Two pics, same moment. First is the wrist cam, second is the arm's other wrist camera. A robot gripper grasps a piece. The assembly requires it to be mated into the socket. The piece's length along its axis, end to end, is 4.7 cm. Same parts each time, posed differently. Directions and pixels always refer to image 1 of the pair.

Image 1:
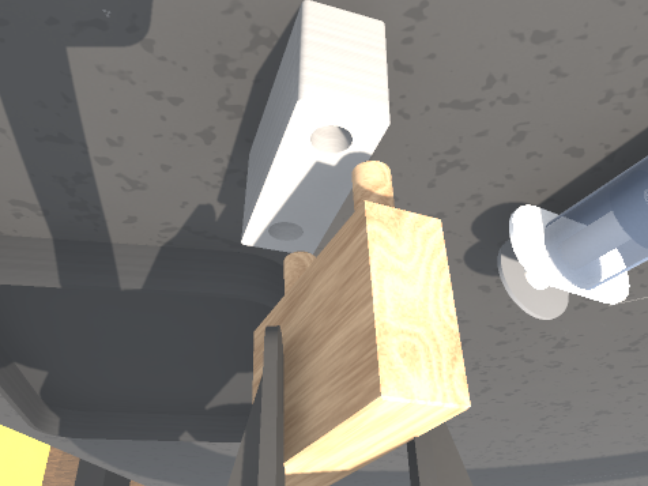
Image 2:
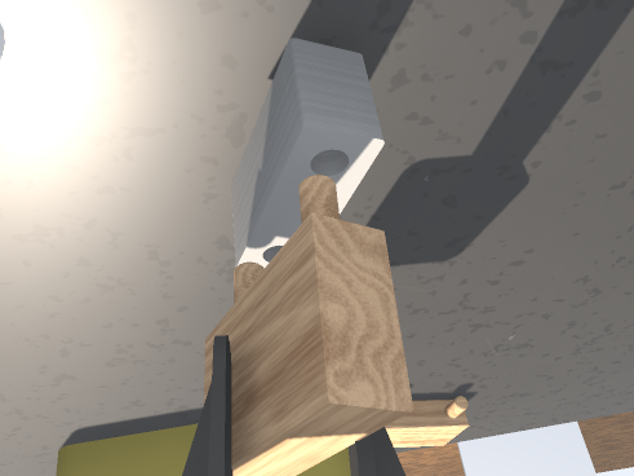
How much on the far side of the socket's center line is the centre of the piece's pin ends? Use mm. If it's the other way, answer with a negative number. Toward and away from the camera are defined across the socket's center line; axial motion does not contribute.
1.7

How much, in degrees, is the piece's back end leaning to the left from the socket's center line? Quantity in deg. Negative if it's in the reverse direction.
-2.7

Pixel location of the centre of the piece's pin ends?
x=332, y=218

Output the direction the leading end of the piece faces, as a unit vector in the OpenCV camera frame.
[-0.07, -0.84, 0.54]

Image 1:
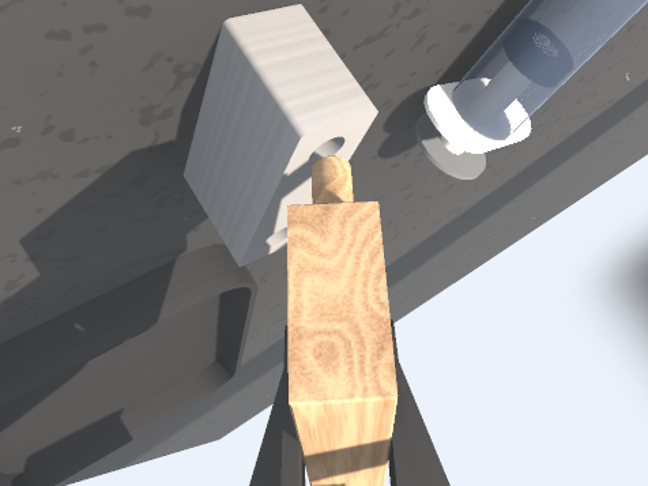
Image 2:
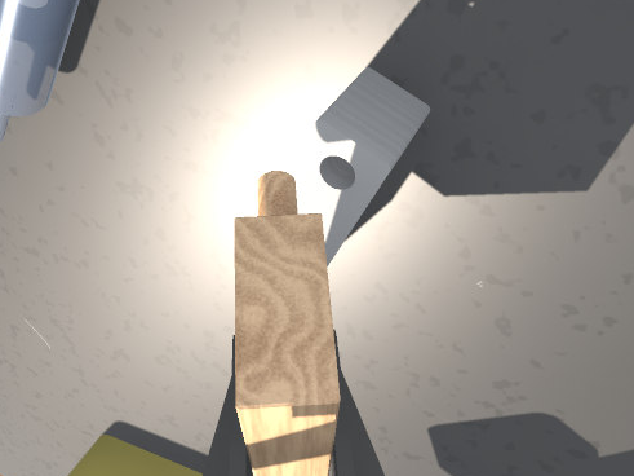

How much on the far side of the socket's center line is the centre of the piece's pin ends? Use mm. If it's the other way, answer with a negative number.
2.4

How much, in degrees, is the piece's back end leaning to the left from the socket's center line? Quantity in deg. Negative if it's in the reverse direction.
25.0

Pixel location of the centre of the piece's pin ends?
x=333, y=218

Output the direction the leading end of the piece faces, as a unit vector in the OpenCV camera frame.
[-0.07, -0.84, 0.54]

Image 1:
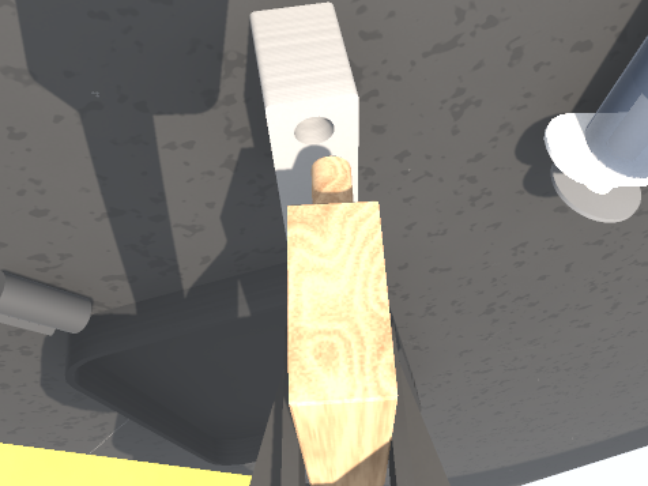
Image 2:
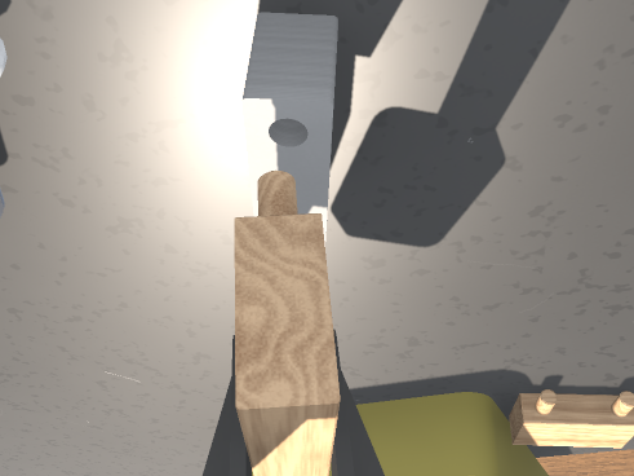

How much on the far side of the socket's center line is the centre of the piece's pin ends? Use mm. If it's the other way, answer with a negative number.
-1.6

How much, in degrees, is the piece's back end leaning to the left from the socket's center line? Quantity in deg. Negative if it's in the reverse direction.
7.5

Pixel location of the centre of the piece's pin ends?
x=333, y=218

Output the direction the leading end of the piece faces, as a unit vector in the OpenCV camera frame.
[-0.07, -0.84, 0.54]

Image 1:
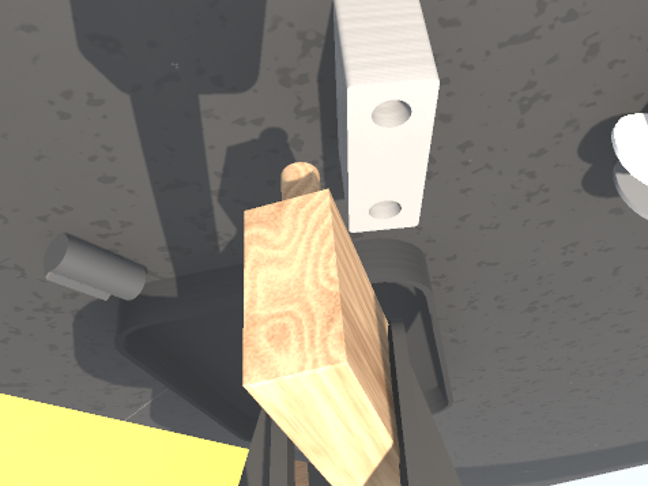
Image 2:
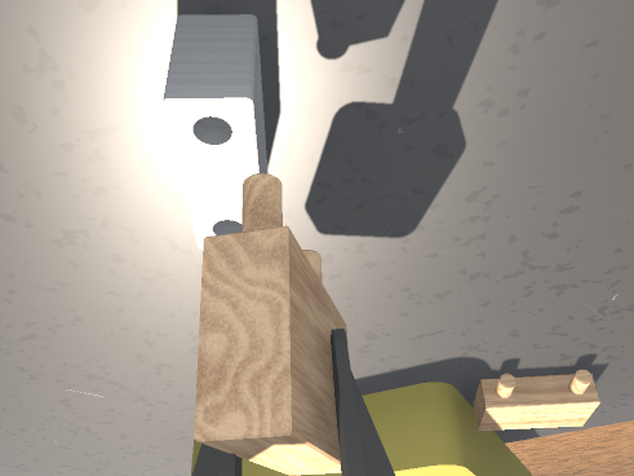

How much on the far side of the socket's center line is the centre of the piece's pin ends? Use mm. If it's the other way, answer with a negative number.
1.4

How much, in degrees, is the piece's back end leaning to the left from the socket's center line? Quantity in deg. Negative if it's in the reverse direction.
0.0

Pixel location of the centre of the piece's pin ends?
x=326, y=228

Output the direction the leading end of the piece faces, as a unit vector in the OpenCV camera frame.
[-0.11, -0.76, 0.65]
